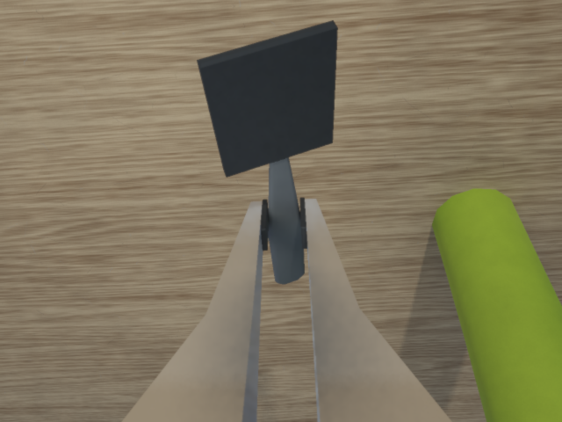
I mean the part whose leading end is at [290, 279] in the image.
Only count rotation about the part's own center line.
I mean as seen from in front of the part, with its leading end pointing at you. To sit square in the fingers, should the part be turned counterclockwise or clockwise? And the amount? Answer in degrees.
18° counterclockwise

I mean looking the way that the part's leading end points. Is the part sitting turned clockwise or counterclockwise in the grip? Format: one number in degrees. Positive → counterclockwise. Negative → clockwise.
18

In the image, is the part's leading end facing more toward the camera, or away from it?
Away

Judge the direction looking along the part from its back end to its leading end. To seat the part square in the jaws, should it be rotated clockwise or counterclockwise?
Clockwise
